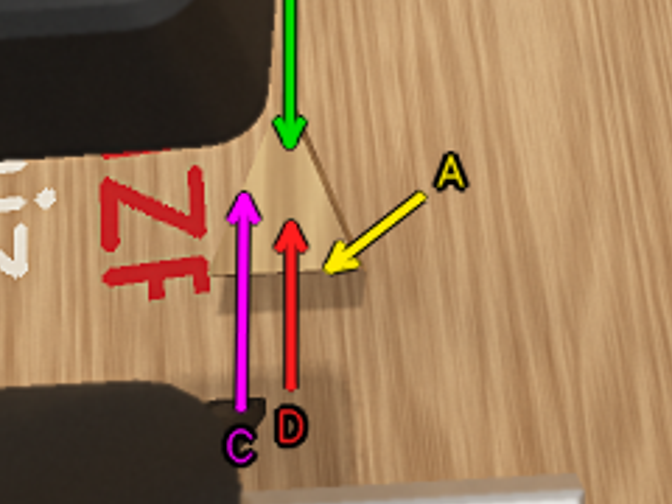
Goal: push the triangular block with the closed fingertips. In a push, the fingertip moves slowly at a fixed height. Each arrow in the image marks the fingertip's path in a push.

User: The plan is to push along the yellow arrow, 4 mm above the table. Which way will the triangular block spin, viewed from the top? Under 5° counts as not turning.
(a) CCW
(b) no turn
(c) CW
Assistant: c
